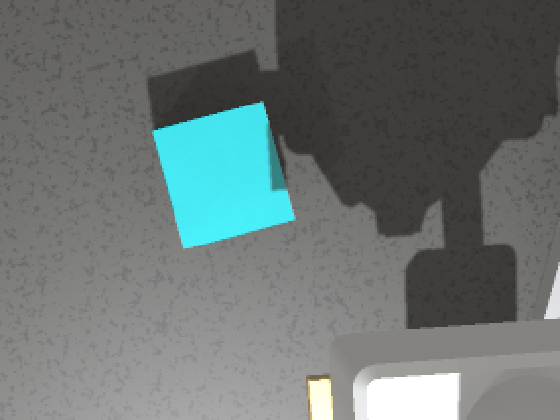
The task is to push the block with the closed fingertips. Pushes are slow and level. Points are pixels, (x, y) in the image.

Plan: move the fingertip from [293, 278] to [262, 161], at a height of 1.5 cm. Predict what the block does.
It slides, and turns counterclockwise by about 25° (seen from above).
